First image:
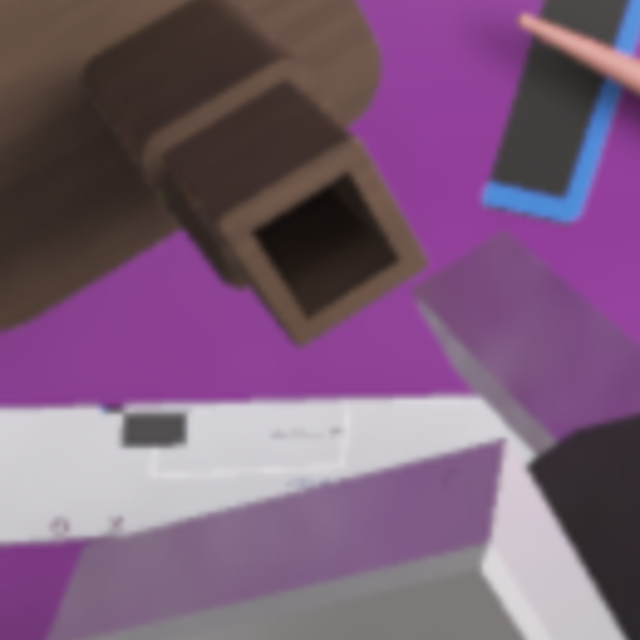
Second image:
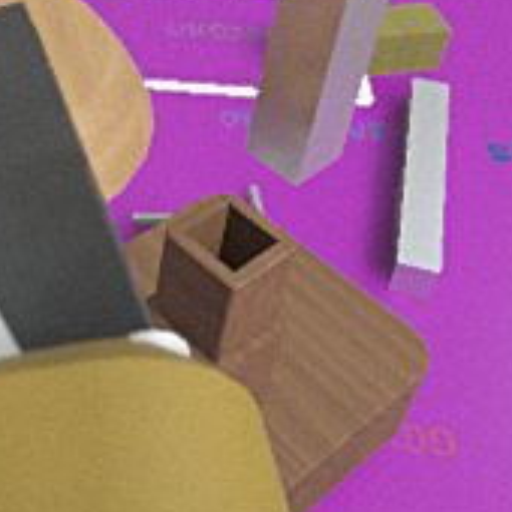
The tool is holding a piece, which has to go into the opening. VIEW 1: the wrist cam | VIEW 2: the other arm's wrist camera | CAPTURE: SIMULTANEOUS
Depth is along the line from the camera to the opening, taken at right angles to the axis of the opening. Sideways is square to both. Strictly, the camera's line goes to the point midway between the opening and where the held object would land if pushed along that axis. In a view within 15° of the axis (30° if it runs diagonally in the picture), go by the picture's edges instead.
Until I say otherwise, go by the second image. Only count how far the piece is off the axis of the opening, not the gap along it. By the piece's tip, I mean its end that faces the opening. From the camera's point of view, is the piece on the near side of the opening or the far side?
The near side.
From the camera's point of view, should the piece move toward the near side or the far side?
Toward the far side.
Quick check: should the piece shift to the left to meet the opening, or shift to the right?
It should shift to the left.
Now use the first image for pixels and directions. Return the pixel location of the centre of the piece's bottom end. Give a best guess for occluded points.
(481, 302)
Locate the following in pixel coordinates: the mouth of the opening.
(327, 246)
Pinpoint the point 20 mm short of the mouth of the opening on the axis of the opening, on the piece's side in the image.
(398, 324)
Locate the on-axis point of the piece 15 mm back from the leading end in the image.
(551, 371)
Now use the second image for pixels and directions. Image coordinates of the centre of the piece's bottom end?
(291, 152)
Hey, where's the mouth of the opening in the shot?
(231, 236)
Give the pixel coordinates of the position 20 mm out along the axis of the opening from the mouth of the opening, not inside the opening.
(251, 152)
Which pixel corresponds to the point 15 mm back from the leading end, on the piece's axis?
(312, 76)
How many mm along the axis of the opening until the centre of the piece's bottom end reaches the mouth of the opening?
24.9 mm
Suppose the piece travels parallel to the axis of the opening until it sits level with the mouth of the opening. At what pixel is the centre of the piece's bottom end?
(263, 260)
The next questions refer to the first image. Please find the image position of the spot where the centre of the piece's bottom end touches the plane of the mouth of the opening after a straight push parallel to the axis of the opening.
(385, 209)
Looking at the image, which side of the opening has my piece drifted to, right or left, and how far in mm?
Right, 6.4 mm
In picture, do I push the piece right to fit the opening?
No
